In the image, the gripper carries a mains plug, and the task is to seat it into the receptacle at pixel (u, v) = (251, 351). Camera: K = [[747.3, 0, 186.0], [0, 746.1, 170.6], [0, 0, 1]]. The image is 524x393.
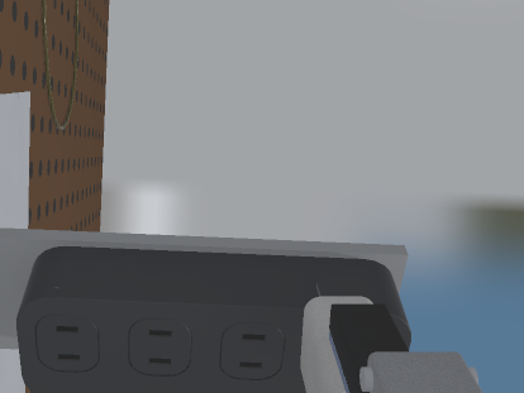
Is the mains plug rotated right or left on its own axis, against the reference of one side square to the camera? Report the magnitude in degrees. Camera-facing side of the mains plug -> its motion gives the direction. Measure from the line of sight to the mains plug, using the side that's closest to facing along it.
19° right
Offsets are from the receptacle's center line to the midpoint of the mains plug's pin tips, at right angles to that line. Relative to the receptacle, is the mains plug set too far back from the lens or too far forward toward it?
Too far forward toward the lens, 20.8 mm.
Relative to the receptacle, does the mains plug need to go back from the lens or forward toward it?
Back from the lens, 20.8 mm.
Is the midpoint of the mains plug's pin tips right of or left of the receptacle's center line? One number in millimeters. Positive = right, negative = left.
25.3
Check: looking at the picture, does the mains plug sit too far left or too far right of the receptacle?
Too far right
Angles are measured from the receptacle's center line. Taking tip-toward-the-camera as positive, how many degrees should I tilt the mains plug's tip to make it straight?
10 degrees
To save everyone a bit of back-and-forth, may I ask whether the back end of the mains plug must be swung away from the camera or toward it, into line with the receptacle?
Away
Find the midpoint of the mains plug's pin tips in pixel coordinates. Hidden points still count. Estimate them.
(325, 302)
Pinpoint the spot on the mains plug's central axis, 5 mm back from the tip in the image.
(327, 310)
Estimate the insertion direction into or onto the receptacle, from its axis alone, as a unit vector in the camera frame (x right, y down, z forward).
[0.02, -0.52, 0.85]
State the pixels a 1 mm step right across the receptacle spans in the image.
3.0
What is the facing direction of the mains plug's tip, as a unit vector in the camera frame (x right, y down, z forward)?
[0.00, -0.36, 0.93]
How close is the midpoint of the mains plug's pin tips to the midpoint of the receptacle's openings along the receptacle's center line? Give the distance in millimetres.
3.0 mm
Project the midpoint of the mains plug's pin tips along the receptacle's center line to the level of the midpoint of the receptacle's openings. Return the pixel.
(323, 295)
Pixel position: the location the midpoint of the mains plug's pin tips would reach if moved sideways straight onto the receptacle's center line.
(252, 358)
